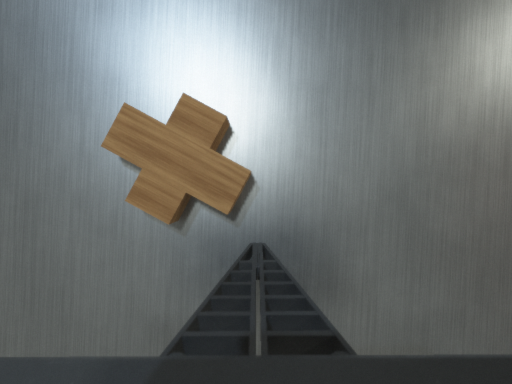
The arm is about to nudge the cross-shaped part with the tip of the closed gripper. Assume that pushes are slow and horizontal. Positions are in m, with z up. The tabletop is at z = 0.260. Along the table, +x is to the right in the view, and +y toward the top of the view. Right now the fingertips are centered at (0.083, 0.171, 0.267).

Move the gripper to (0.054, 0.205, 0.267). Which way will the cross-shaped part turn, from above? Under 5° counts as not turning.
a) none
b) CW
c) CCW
a
